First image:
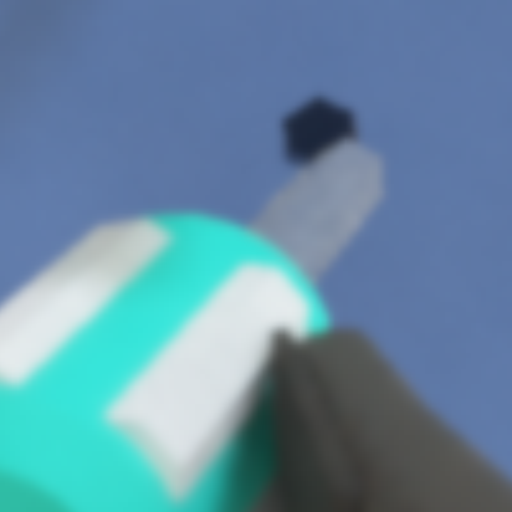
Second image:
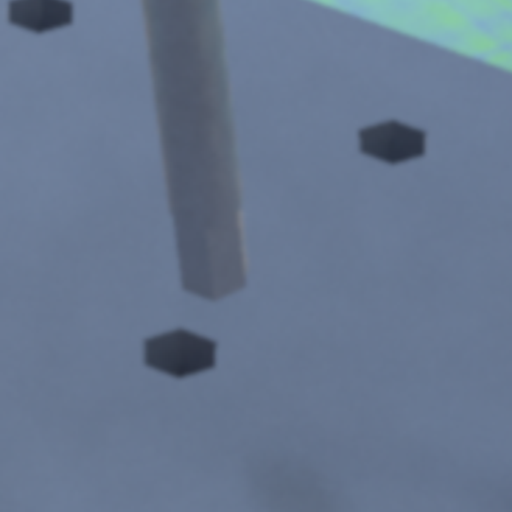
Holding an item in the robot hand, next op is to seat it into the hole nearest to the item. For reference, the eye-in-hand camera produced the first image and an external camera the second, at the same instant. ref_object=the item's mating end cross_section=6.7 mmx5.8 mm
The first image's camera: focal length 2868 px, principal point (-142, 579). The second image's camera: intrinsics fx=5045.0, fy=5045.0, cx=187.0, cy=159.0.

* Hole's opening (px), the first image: (320, 137)
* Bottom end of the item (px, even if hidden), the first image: (349, 176)
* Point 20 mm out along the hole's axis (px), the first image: (331, 177)
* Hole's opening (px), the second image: (180, 353)
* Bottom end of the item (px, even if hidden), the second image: (215, 277)
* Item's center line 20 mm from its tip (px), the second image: (196, 124)
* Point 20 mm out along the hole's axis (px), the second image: (186, 175)
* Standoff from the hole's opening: 8.3 mm
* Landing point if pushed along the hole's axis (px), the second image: (212, 349)
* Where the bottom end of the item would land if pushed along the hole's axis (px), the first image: (344, 160)
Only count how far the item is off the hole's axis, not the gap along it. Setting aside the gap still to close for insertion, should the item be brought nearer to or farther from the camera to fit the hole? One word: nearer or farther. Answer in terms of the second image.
nearer
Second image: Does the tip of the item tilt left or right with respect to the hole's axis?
Right
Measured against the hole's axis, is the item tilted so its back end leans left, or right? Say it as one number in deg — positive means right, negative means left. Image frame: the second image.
-6
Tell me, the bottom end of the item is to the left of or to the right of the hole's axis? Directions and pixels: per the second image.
Right
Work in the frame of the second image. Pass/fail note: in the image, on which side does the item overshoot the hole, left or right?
Right
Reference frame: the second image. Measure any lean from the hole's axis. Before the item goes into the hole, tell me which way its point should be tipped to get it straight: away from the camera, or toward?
Toward
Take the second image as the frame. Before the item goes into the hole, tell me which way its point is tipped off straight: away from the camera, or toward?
Away
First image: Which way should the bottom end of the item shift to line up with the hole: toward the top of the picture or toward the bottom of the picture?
Up
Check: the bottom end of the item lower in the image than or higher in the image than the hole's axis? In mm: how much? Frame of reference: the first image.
2.0 mm lower
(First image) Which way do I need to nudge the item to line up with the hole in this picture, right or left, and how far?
Left, 2.2 mm
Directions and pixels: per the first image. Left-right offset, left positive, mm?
-2.2 mm
